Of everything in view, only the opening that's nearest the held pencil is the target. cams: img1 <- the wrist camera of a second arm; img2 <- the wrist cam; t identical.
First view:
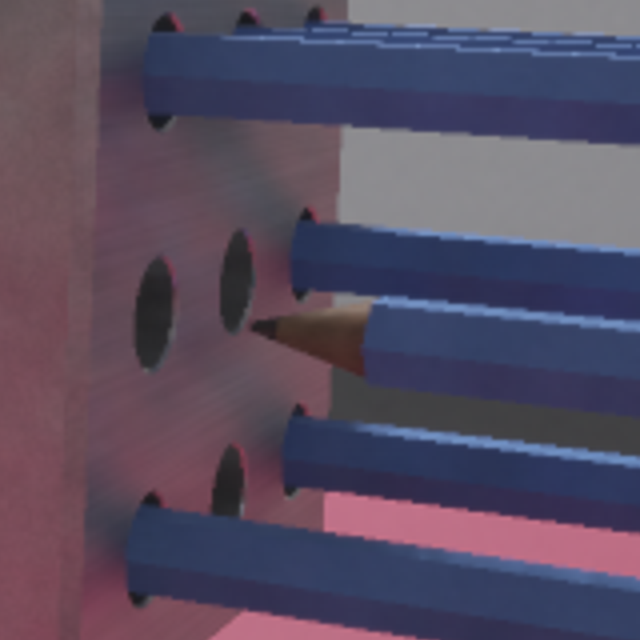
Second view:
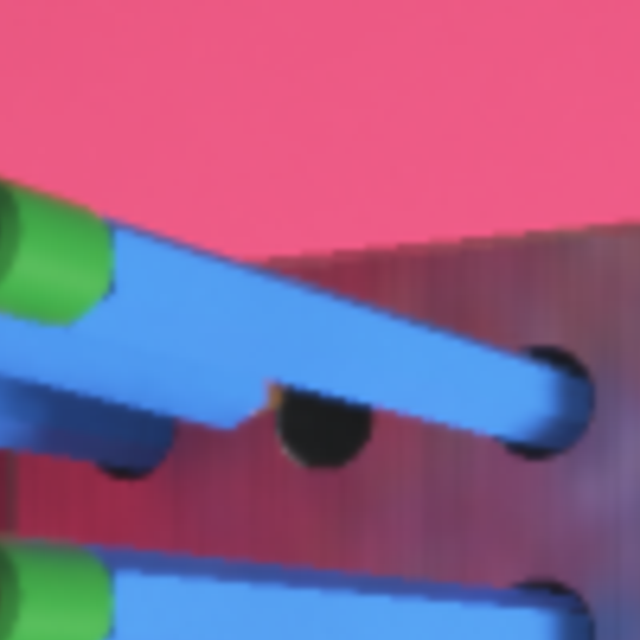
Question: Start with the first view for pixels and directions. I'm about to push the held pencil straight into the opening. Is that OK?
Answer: Yes. It's lined up and straight, so push it straight in.
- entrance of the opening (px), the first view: (156, 314)
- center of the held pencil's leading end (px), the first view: (250, 326)
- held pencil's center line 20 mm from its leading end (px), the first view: (465, 350)
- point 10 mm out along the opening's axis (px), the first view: (257, 325)
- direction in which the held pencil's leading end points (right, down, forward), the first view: [-0.91, -0.08, 0.41]
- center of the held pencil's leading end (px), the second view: (283, 399)
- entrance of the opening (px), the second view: (324, 416)
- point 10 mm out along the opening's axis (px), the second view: (282, 406)
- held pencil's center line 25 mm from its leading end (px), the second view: (164, 366)
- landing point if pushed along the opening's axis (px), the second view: (324, 409)
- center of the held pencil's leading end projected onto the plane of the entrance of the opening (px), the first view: (153, 316)
